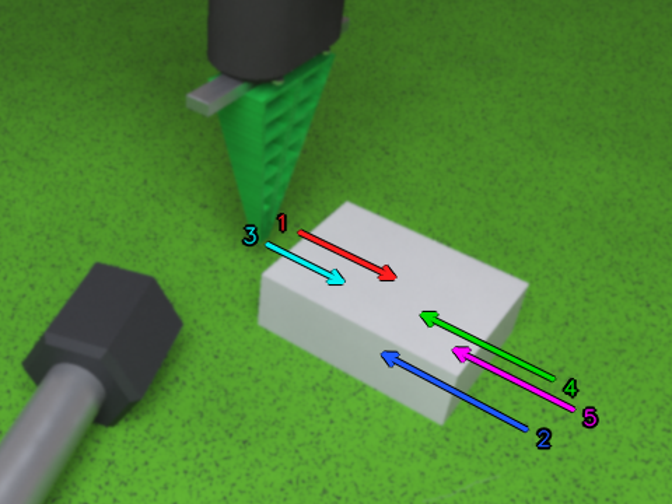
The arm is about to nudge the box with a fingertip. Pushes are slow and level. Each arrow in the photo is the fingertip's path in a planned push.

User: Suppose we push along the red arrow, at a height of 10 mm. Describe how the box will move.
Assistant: It slides, and turns clockwise by about 15° (seen from above).
